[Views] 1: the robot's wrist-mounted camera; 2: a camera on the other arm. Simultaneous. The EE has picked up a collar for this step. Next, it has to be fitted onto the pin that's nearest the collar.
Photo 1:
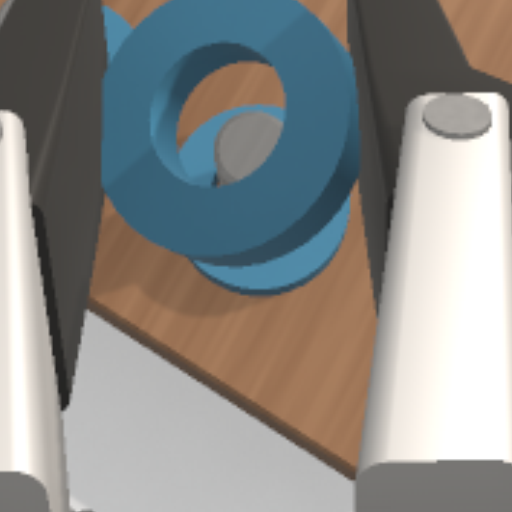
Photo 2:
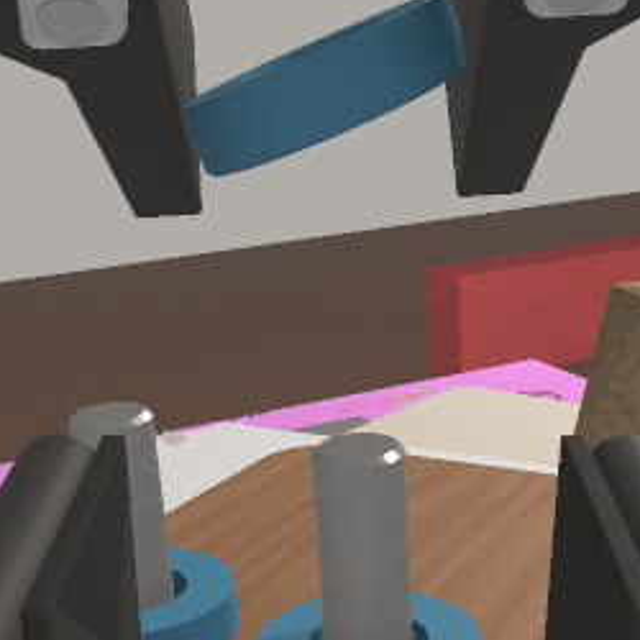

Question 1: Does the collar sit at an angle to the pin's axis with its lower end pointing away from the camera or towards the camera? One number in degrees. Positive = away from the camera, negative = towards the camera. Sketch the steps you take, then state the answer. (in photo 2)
If it were straight, the collar would be seen about 85° from end-on
It's seen about 84° from end-on
Its top leans 85 - 84 = 1° towards the camera, so its lower end points away from the camera
So: 1
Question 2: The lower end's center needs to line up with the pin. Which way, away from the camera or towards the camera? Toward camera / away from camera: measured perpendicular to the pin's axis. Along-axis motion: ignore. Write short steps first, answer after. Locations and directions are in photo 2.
Photo 2: lower end at (337,118), pin at (357,445)
Photo 1: lower end at (240,129), pin at (253,148)
Let g be the gap along the axis, d the offset away from photo 2's camera, and s the offset to the right in photo 2
s ≈ -0.2 mm
In photo 2 it looks 27.6 mm out along the axis: 0.95 g + 0.33 d = 27.6
In photo 1 it looks 1.8 mm out along the axis: 0.27 g + 0.96 d - 0.11 s = 1.8
Solving: g = 31.5 mm, d = -7.0 mm
So: away
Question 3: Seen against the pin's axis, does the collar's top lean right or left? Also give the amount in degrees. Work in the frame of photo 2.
left, 19 degrees
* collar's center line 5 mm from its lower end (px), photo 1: (220,115)
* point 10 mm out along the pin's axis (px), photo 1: (250,123)
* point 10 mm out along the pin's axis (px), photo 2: (352,347)
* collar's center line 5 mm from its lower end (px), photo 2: (314,59)
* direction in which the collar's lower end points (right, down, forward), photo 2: [0.38, 0.84, 0.38]
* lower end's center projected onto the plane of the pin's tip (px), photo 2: (357,469)
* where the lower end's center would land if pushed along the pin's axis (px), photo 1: (252,209)
